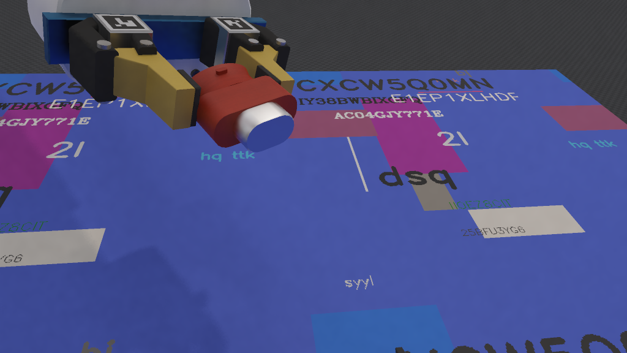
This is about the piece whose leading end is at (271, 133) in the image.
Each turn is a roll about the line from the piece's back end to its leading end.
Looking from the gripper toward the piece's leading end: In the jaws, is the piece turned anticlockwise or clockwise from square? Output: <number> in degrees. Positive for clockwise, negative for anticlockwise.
13
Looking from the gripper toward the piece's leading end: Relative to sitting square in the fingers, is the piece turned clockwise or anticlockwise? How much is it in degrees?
13° clockwise
